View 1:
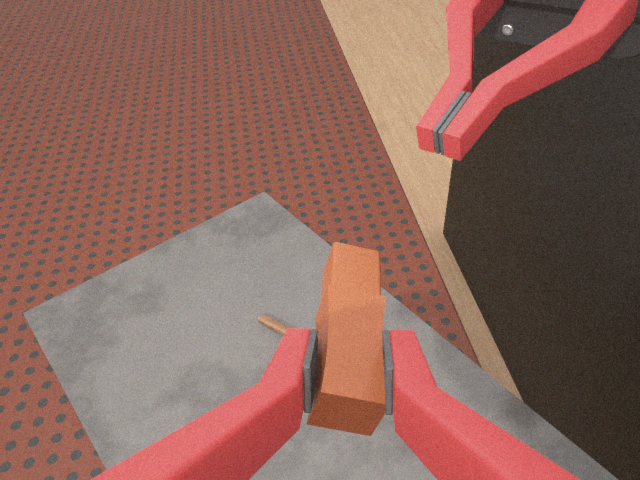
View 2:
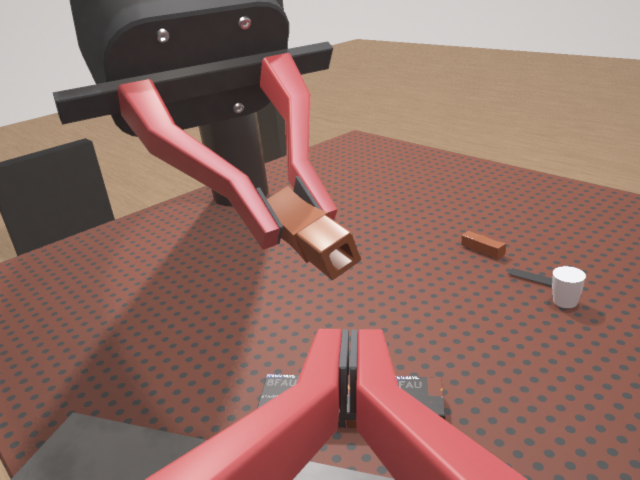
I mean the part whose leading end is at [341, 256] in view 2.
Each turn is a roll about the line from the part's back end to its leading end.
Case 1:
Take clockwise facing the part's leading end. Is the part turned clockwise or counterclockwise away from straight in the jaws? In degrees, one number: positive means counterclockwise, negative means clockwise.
17
